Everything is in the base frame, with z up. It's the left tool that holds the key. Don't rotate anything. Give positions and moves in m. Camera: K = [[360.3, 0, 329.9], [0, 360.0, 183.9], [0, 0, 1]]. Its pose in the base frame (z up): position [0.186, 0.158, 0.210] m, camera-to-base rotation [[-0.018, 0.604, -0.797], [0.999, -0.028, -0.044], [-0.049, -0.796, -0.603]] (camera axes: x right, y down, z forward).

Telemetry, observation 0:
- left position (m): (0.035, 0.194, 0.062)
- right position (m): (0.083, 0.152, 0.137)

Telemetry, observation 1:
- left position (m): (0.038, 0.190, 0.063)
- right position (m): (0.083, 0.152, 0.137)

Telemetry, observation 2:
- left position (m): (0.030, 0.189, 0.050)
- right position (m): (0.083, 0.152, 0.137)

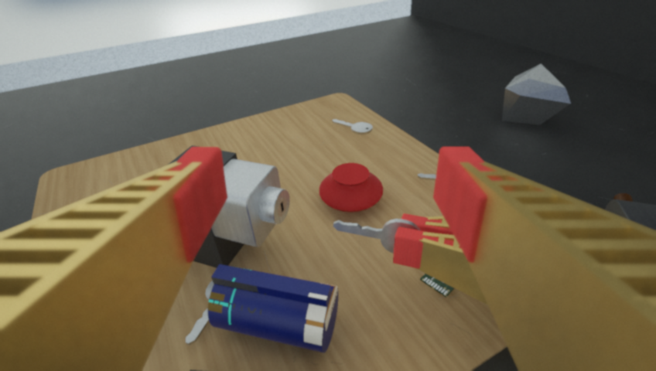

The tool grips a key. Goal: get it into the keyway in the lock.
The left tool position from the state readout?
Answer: (0.030, 0.189, 0.050)
